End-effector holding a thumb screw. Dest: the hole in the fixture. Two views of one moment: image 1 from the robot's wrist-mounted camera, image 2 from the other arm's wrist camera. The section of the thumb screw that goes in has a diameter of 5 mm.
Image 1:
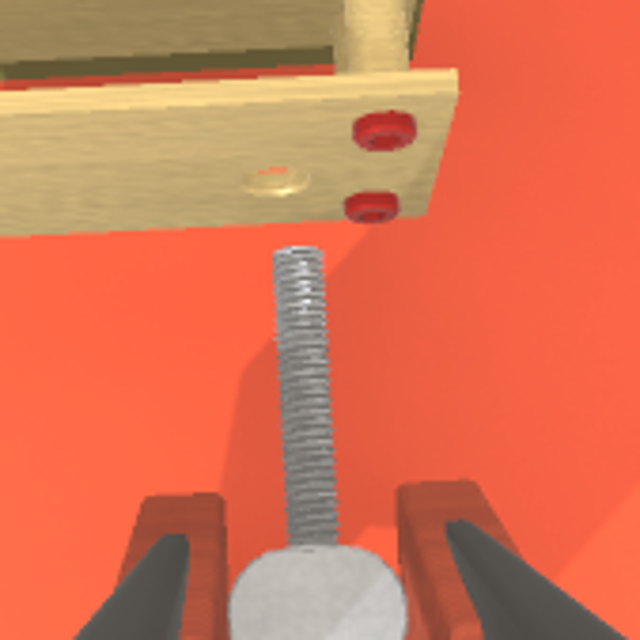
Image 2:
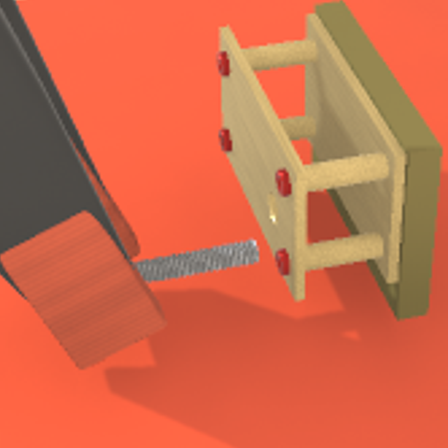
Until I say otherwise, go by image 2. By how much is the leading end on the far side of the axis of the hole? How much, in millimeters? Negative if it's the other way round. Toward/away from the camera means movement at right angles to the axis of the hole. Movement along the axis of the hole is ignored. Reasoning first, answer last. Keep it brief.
Image 2: leading end at [255, 251], hole at [273, 208]
Image 1: leading end at [297, 252], hole at [273, 182]
Let g be the gap along the axis, d the offset away from image 2's camera, and s the offset downward in image 2
s ≈ 7.5 mm
In image 2 it looks 4.8 mm out along the axis: 0.97 g + 0.22 d = 4.8
In image 1 it looks 1.8 mm across the axis (right is positive): -0.78 d + 0.62 s = 1.8
Solving: g = 4.1 mm, d = 3.7 mm
Answer: 3.7
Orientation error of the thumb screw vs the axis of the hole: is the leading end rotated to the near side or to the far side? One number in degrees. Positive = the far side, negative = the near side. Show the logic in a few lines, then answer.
If it were straight, the thumb screw would be seen about 78° from end-on
It's seen about 79° from end-on
Its rear end leans 79 - 78 = 1° to the far side, so its leading end points to the near side
Answer: -1
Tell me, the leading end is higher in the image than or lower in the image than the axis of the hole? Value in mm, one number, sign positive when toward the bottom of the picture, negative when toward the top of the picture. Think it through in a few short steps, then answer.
Leading end at [255, 251], hole at [273, 208]
Gap along the axis ≈ 4.2 mm
Pushed straight in, it lands at [276, 247]
Its miss has a component of 38.3 px toward the bottom of the picture
Scale that way ≈ 5.13 px/mm
Offset = 38.3 / 5.13 = 7.5 mm
Answer: 7.5
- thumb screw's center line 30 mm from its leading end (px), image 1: [316, 591]
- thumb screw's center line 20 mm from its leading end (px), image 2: [156, 269]
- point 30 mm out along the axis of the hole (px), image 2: [121, 235]
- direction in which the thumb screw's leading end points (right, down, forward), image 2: [0.96, -0.18, 0.20]
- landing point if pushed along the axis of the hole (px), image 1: [294, 210]
